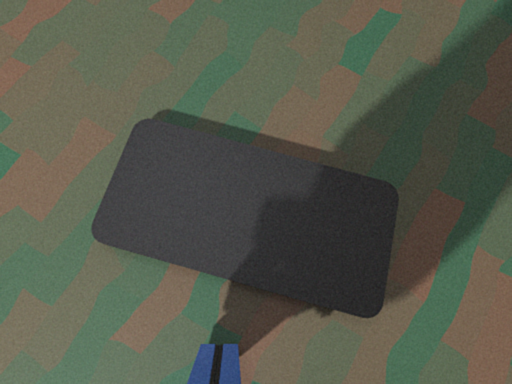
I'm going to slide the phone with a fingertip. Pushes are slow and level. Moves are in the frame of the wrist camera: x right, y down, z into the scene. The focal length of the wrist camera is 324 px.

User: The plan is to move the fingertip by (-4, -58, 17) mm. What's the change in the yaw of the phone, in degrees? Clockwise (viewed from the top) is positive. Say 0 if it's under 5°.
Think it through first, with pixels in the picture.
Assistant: The push goes from (219, 353) to (215, 220).
In the picture, it goes mostly up.
The center of mass is at (249, 212).
The push's line passes left of the center of mass.
Pushing up, left of the center of mass, turns it clockwise.
Answer: 16
